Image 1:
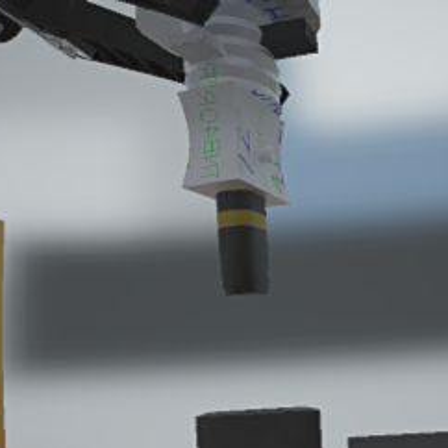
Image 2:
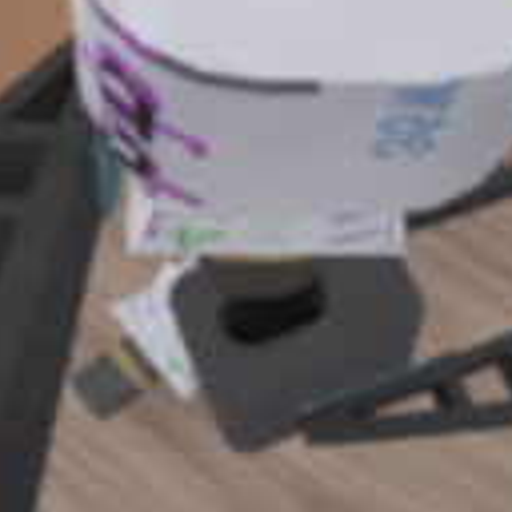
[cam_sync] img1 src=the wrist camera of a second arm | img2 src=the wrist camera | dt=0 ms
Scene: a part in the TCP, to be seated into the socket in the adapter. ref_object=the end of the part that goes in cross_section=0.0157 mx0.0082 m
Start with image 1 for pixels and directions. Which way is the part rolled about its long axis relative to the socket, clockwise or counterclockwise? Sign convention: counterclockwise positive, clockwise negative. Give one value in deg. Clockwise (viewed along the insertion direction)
-21.1
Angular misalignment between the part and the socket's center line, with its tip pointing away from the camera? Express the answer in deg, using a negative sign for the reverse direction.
7.0
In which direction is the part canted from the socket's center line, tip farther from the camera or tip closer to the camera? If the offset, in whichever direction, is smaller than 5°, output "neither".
Farther
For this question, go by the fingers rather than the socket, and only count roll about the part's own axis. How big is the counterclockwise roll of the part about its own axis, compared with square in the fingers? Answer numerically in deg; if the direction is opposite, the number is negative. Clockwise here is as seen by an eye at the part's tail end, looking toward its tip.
0.2
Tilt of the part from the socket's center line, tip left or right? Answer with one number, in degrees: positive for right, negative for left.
0.0
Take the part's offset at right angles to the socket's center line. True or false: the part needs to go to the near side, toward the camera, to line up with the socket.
True
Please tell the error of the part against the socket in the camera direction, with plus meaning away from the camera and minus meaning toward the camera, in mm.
+2.9 mm
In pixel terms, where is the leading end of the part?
(246, 294)
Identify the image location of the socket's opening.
(261, 410)
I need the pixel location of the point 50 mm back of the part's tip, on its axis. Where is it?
(234, 83)
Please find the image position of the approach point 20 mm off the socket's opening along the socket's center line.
(255, 317)
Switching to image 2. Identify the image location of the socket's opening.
(273, 306)
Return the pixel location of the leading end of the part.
(253, 271)
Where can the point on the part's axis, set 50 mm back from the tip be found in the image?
(287, 101)
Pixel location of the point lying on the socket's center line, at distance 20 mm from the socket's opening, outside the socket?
(269, 266)
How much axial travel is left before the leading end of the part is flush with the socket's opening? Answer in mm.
25.6 mm
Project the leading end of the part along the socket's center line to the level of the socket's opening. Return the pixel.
(260, 322)
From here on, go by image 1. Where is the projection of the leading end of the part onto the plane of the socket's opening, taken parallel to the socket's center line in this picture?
(253, 410)
